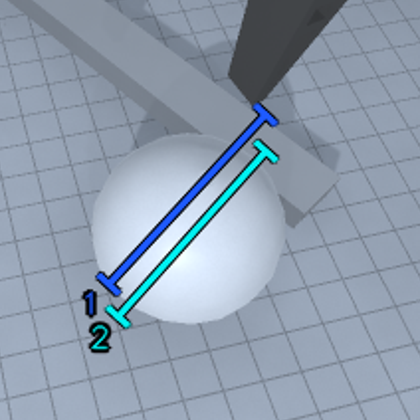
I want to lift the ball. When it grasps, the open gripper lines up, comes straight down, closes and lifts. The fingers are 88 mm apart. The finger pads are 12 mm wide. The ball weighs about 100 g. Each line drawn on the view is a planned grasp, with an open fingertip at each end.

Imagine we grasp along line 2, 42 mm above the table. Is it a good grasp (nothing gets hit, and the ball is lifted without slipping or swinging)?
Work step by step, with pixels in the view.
Open fingertips: (118, 316) and (265, 151)
Way in: clear.
The fingers overlap it by 27 mm from their tips.
Width at the pads: 65 mm
Once gripped, the pads press on it about 10° from head-on.
Weight: about 100 g
Center of mass: (185, 229), 4 mm horizontally from the middle of where it's gripped
The pads can hold that.
Answer: Yes
